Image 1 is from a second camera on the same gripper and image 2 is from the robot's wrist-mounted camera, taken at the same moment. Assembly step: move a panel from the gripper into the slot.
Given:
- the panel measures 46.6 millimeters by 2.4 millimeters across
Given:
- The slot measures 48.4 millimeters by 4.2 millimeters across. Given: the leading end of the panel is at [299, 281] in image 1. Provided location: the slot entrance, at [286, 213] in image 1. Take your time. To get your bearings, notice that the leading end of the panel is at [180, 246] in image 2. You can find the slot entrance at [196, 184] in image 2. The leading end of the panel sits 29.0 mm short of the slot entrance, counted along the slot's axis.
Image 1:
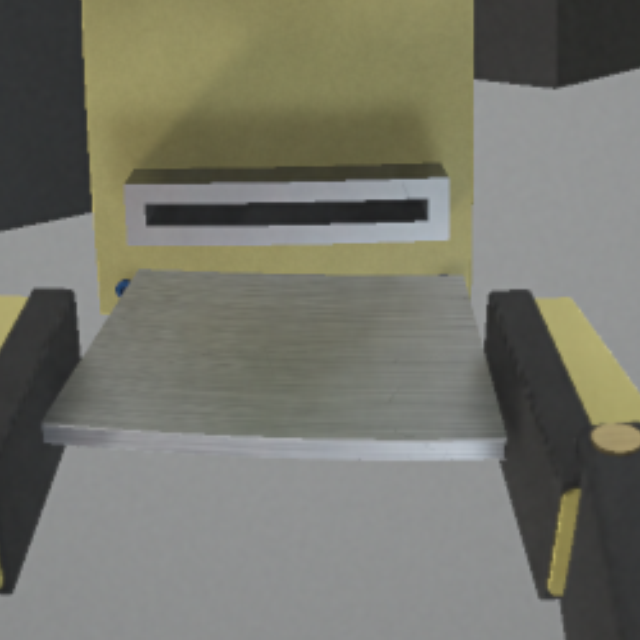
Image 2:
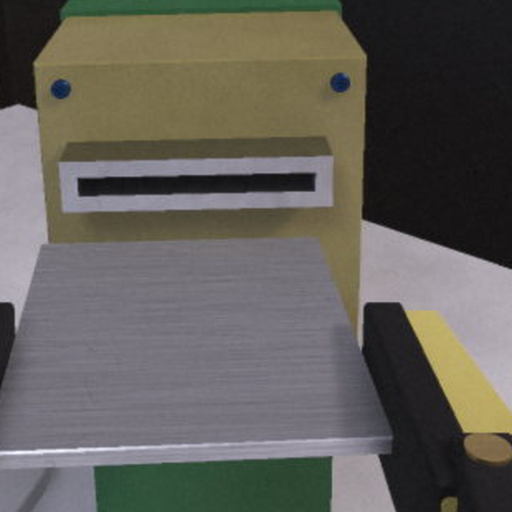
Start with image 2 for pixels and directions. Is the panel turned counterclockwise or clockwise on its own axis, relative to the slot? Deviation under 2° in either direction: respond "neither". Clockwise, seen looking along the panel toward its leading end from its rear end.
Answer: neither
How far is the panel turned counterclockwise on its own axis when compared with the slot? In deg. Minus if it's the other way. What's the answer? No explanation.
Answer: -1.3
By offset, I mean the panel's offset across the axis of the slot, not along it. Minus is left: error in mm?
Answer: -2.5 mm
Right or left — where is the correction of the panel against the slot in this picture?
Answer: Right
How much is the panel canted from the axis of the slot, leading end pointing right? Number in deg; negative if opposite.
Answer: -3.1
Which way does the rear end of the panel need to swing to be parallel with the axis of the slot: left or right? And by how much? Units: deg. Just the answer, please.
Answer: 3.1° left
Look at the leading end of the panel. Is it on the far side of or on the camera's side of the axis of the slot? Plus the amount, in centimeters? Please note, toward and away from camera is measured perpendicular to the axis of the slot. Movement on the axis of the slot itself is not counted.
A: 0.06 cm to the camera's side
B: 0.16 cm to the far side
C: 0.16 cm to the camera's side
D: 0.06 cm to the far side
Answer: C
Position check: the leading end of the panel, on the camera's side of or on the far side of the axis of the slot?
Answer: Camera's side
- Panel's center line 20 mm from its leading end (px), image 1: [290, 335]
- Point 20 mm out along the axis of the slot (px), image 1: [284, 250]
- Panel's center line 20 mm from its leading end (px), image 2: [183, 311]
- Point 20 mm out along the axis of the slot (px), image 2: [195, 230]
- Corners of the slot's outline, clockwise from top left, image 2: [76, 177], [315, 172], [315, 191], [78, 196]
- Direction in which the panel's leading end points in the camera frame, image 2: [-0.06, -0.28, 0.96]
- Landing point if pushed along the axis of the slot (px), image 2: [184, 176]
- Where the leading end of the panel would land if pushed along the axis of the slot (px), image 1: [300, 223]
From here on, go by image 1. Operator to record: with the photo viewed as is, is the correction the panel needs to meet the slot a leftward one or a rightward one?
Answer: Leftward
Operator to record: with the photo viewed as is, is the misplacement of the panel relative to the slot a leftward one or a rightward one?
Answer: Rightward
